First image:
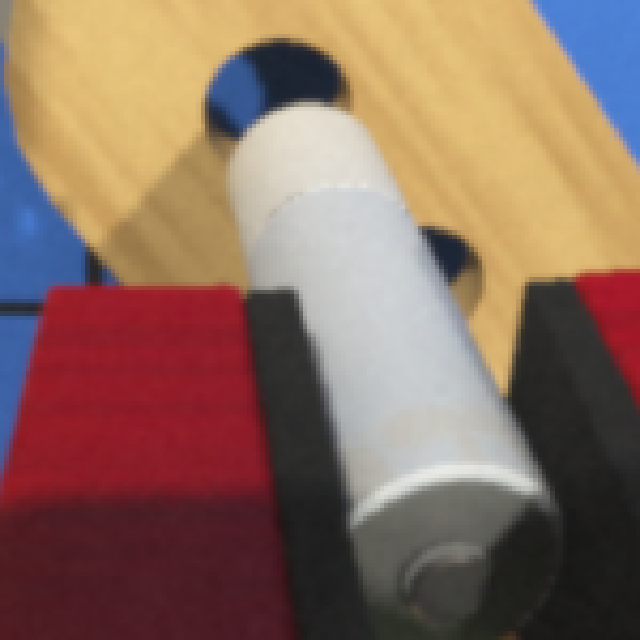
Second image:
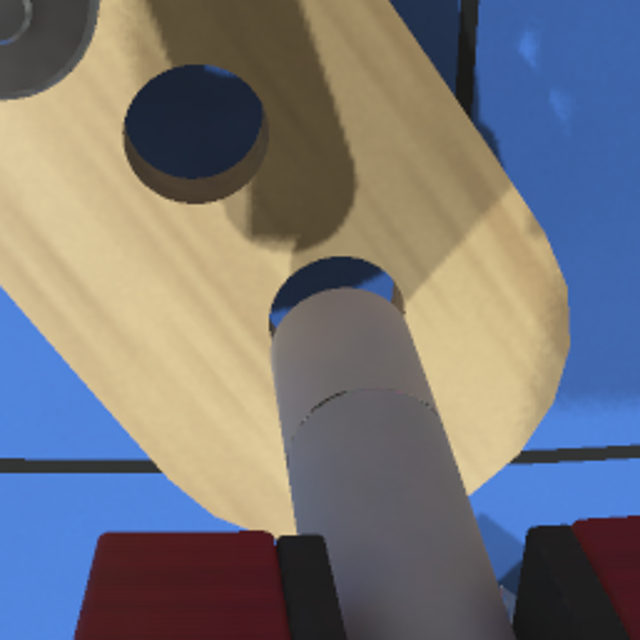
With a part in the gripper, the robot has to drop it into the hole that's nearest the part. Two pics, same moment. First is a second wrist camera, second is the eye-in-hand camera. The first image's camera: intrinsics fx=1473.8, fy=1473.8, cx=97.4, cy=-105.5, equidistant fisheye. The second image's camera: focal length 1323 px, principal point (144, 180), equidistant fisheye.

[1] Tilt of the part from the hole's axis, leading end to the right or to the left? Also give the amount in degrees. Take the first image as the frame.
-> 1° left
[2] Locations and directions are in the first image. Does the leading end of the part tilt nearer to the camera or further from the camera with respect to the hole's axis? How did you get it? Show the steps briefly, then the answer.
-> If it were straight, the part would be seen about 26° from end-on
It's seen about 24° from end-on
Its rear end leans 26 - 24 = 2° nearer to the camera, so its leading end points further from the camera
So: Further
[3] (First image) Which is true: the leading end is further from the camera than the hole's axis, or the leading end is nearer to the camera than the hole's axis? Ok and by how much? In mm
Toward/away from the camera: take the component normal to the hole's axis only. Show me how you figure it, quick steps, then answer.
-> The first image: leading end at (304, 175), hole at (278, 110)
The second image: leading end at (340, 349), hole at (337, 319)
Let g be the gap along the axis, d the offset away from the first image's camera, and s the offset to the right in the first image
s ≈ 0.4 mm
In the first image it looks 4.8 mm out along the axis: 0.4 g + 0.92 d = 4.8
In the second image it looks 2.1 mm out along the axis: 0.45 g - 0.89 d = 2.1
Solving: g = 8.1 mm, d = 1.7 mm
So: 1.7 mm further
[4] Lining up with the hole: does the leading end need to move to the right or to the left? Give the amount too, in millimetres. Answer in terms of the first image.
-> 0.4 mm left
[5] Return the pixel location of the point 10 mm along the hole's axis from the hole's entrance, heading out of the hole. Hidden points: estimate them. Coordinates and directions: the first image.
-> (295, 167)
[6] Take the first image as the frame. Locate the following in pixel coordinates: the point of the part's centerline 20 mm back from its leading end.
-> (353, 311)
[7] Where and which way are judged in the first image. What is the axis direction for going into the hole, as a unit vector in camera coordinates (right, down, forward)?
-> [0.00, -0.25, 0.97]
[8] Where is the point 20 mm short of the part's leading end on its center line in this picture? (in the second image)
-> (381, 511)
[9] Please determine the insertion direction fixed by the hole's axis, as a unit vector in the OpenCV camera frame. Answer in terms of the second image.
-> [0.00, -0.33, 0.94]
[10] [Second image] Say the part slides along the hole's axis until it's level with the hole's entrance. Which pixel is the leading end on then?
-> (327, 303)
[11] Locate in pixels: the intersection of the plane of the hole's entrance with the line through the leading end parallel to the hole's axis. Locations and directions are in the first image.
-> (289, 128)
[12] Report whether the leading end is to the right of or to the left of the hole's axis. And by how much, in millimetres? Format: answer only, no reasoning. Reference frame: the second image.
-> 0.4 mm left
